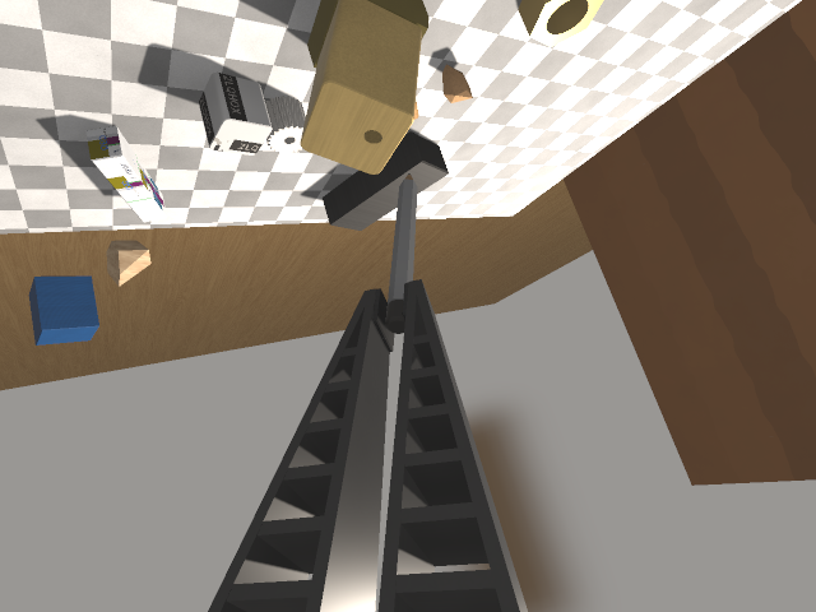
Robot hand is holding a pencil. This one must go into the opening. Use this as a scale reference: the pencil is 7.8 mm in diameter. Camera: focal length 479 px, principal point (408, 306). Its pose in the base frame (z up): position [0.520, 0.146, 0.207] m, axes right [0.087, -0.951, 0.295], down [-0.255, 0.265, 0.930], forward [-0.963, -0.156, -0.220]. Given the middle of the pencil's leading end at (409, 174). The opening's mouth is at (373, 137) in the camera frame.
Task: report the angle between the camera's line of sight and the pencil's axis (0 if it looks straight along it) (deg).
29
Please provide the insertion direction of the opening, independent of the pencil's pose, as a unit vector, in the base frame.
[-0.15, -0.38, -0.91]
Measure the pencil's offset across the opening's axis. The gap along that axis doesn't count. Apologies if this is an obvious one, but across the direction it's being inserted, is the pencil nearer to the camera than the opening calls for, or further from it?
nearer
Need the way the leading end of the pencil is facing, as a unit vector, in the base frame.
[-0.51, -0.33, -0.79]
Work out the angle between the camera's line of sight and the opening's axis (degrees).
48
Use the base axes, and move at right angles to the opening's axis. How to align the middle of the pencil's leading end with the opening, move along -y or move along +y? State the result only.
+y
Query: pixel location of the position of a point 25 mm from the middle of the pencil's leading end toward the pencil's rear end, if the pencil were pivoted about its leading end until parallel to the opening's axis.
(404, 221)
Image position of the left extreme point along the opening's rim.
(363, 135)
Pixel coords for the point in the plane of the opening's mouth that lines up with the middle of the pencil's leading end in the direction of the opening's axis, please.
(413, 134)
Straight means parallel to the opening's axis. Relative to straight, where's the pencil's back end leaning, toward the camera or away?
It's leaning toward the camera.
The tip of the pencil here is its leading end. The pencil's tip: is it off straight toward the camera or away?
Away, by 22°.
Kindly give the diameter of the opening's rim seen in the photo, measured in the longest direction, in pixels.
19
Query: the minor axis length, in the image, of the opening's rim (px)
13
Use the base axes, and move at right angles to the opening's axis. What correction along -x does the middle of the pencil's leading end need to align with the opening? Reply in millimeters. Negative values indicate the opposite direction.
5
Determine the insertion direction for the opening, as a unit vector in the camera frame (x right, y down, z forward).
[0.08, -0.91, 0.40]
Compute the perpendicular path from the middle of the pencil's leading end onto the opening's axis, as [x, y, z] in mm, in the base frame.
[-5.1, 17.3, -6.4]
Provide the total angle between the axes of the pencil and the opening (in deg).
22
